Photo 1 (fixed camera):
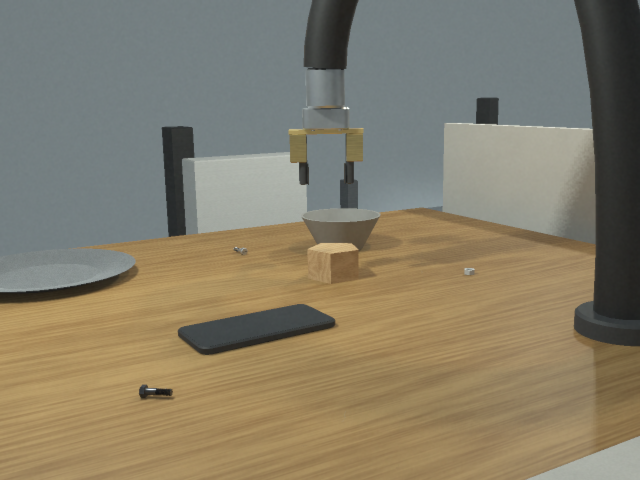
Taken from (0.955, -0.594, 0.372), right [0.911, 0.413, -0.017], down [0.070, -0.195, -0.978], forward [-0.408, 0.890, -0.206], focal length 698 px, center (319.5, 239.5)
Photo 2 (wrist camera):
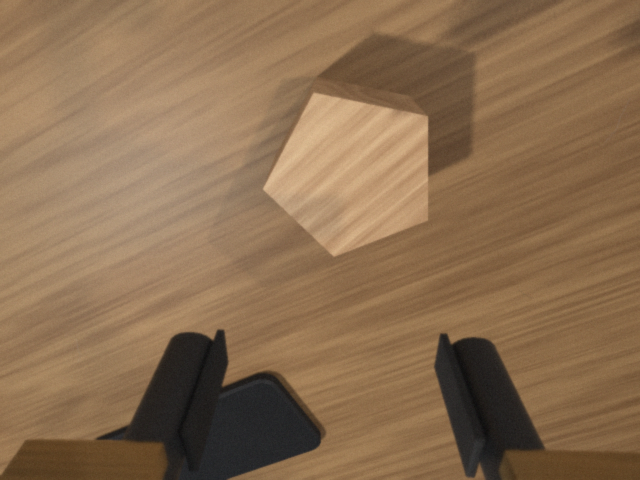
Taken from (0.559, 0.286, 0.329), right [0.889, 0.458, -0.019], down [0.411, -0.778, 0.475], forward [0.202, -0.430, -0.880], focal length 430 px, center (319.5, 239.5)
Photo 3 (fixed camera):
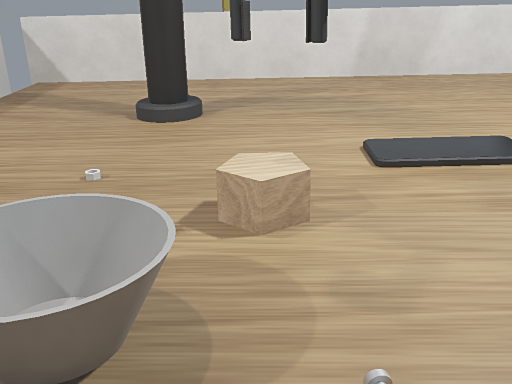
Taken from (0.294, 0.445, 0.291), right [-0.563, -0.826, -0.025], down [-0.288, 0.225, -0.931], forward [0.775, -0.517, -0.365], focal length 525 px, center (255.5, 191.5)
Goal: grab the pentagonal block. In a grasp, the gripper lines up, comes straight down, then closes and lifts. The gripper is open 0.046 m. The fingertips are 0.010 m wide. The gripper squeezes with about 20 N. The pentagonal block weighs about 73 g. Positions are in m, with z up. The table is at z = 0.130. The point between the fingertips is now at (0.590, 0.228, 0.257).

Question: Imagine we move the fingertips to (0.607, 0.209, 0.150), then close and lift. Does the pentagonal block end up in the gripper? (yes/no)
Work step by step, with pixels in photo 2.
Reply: Open fingertips: (294, 228) and (393, 230)
Their height above the table: 0.020 m
Way in: clear.
The fingers overlap it by 0.020 m from their tips.
They meet a corner or a slope.
That's too steep for friction to hold.
Answer: no

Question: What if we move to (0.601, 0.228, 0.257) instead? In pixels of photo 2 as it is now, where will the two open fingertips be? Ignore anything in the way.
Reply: (273, 363) and (478, 367)

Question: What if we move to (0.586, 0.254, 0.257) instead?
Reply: (256, 248) and (496, 252)
